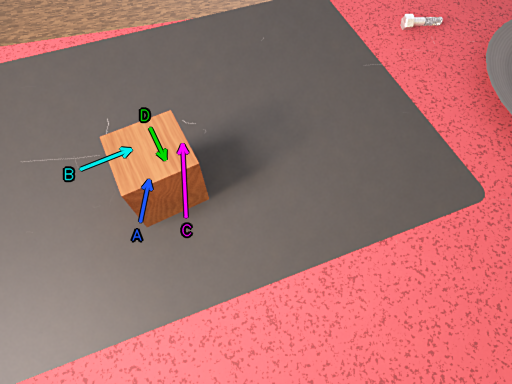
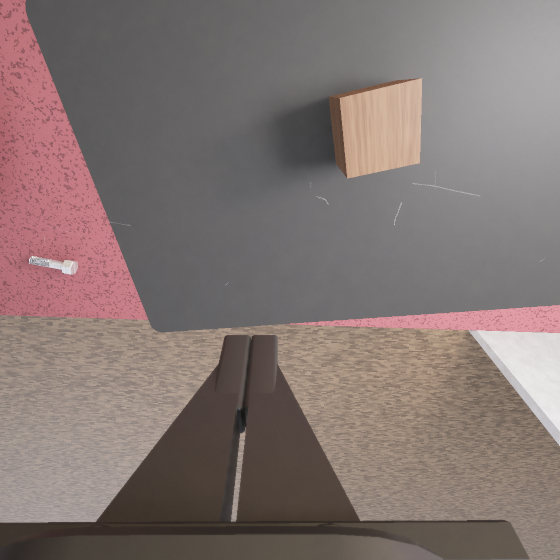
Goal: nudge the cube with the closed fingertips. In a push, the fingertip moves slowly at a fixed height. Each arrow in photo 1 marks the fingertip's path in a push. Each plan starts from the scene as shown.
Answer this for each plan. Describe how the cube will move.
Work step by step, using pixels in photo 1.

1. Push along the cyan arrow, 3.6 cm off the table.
Center of mass: (158, 170)
Path: (81, 169) to (130, 149)
Looking along the push, its line passes 1.6 cm left of the center of mass.
Pushing on the left turns it clockwise.
Answer: It slides, and turns clockwise by about 25° (seen from above).

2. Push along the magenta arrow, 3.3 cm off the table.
Center of mass: (158, 170)
Path: (186, 216) to (182, 144)
Looking along the push, its line passes 1.9 cm right of the center of mass.
Pushing on the right turns it counterclockwise.
Answer: It slides, and turns counterclockwise by about 35° (seen from above).
